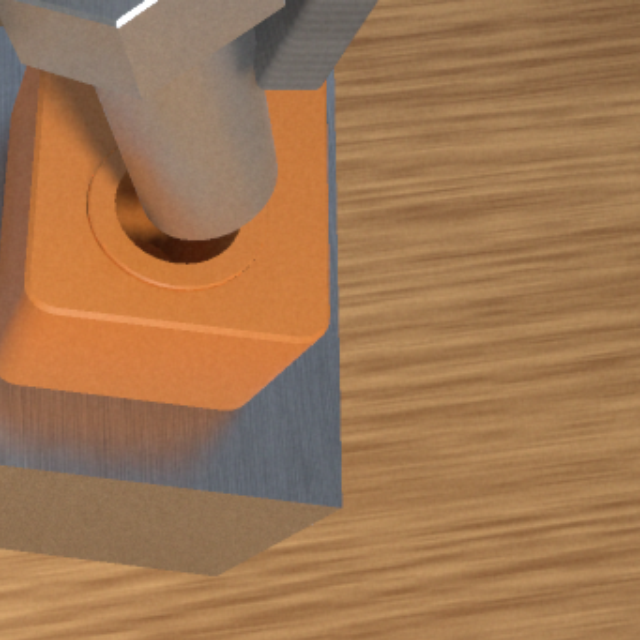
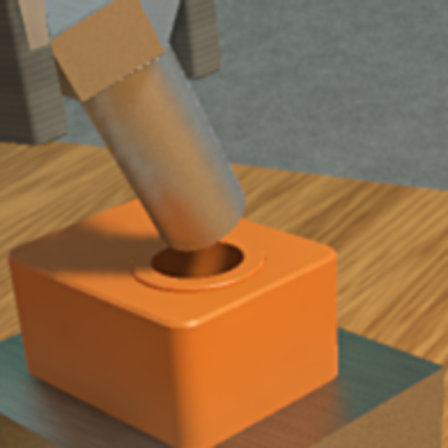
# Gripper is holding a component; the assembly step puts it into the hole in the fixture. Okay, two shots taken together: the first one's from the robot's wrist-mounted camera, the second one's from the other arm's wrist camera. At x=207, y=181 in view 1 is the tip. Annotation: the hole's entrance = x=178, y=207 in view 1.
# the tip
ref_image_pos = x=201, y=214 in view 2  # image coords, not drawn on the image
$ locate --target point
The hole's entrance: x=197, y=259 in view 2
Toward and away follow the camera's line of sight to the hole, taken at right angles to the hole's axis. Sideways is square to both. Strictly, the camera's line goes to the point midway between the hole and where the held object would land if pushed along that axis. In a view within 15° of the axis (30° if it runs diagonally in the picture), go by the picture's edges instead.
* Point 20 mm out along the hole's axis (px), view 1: x=221, y=141
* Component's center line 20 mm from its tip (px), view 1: x=188, y=116
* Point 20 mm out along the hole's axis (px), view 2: x=190, y=179
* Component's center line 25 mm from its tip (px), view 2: x=159, y=137
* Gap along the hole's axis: 11.6 mm
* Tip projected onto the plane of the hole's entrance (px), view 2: x=205, y=260
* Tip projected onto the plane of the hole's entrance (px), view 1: x=183, y=217
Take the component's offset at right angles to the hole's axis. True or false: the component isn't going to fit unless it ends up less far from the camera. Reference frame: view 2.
False
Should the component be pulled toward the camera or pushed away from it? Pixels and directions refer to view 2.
pushed
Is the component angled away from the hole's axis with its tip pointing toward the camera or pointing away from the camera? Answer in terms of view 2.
Away
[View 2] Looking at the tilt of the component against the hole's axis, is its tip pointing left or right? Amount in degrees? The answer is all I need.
19° right
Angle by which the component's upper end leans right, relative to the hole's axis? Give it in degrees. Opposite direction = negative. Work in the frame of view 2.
-19
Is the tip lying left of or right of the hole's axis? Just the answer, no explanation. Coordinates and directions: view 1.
Right
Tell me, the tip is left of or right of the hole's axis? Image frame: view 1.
Right
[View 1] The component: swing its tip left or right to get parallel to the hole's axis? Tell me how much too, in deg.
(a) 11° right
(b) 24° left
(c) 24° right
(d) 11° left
b
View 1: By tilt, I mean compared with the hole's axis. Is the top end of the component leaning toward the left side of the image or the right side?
Left side
